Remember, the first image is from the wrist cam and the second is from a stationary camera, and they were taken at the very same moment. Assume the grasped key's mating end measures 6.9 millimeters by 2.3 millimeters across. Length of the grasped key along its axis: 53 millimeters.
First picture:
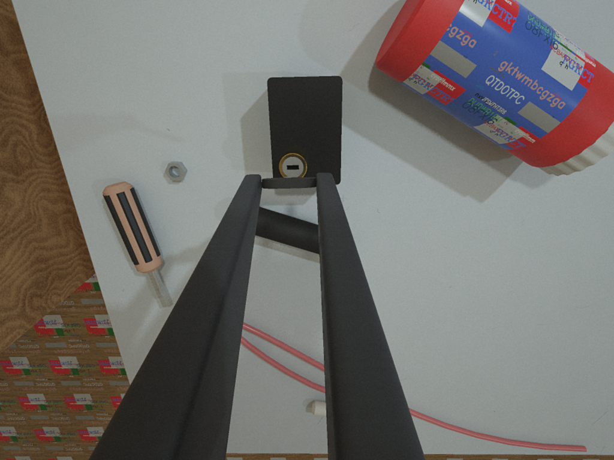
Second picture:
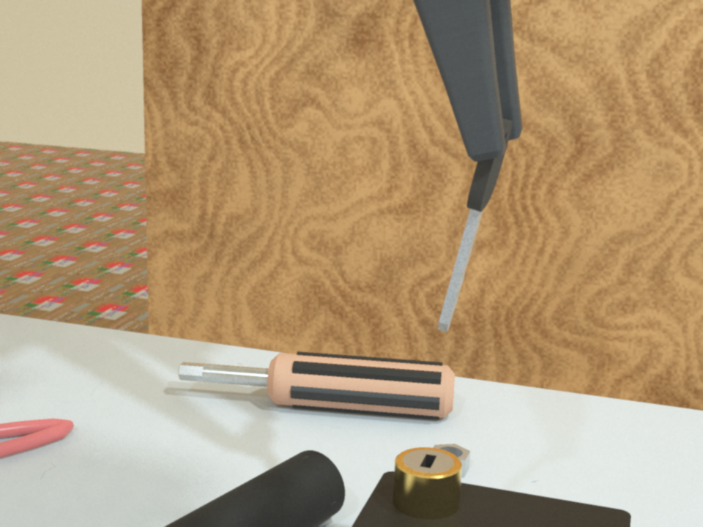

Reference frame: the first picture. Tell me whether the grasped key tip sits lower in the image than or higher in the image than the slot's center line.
Higher
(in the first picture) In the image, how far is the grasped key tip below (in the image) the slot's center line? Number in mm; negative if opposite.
-2.1
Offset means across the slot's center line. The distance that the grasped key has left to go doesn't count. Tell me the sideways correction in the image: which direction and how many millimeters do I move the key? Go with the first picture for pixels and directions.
Left, 1.1 mm
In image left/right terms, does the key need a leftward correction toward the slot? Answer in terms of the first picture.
Yes
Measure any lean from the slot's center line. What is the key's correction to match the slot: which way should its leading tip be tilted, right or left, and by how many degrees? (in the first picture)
Right, 3 degrees
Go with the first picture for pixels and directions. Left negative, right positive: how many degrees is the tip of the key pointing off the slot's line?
-3°
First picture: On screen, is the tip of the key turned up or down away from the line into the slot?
down
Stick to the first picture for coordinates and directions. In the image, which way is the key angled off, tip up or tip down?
Tip down
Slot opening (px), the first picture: x=292, y=167
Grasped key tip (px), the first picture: x=290, y=178
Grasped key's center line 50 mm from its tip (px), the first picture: x=289, y=183
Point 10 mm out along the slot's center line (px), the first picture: x=291, y=171
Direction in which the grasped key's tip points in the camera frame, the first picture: [-0.03, -0.18, 0.98]
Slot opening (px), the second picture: x=428, y=461
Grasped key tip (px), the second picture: x=443, y=329
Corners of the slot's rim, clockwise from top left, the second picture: x=426, y=454, x=436, y=455, x=430, y=468, x=419, y=466
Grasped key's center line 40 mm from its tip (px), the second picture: x=486, y=175
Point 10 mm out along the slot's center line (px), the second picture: x=430, y=424
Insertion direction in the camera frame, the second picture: [-0.03, 0.96, 0.26]
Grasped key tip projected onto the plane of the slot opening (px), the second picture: x=435, y=464
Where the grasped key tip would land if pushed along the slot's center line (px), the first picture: x=294, y=163
